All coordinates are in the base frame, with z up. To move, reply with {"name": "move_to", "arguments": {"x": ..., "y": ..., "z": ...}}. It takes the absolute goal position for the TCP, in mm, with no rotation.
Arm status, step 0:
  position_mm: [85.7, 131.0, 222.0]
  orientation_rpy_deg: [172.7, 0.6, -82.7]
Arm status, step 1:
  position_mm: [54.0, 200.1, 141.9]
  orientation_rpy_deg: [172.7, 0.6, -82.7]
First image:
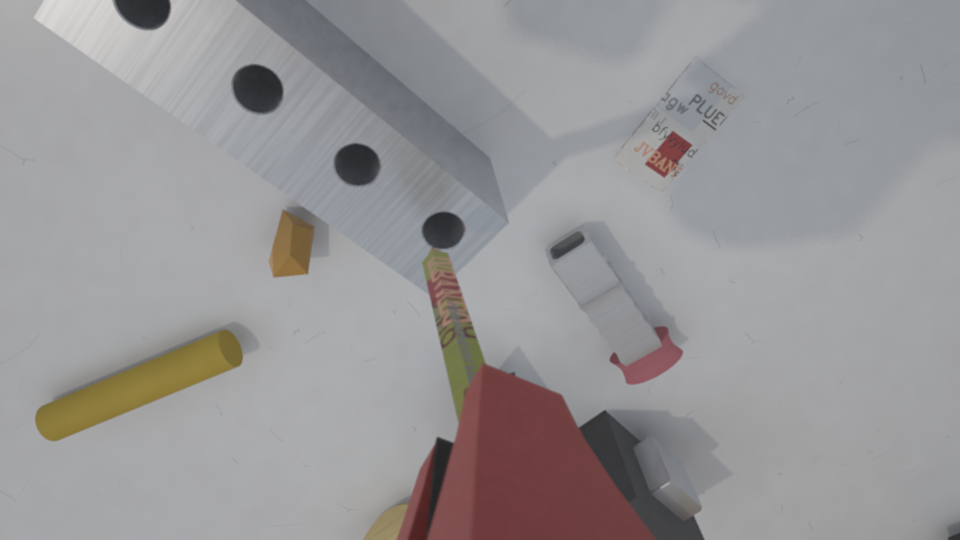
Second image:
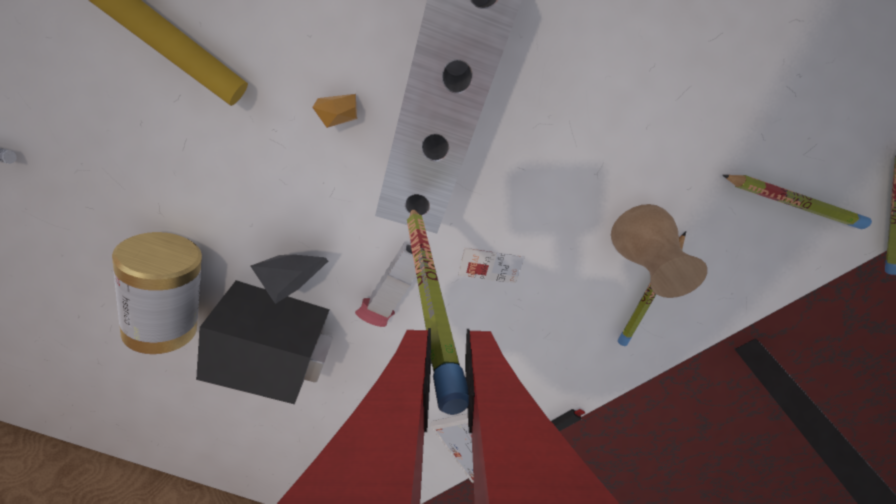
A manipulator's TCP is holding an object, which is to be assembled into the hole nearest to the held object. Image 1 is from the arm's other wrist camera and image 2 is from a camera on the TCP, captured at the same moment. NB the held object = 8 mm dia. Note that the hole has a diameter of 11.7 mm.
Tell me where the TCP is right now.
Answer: [54.0, 200.1, 141.9]

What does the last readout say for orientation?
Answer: [172.7, 0.6, -82.7]

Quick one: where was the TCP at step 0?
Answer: [85.7, 131.0, 222.0]

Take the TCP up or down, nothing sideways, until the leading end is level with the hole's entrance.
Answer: {"name": "move_to", "arguments": {"x": 54.0, "y": 200.1, "z": 132.0}}

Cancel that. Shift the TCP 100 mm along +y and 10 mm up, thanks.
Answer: {"name": "move_to", "arguments": {"x": 54.0, "y": 300.1, "z": 151.9}}
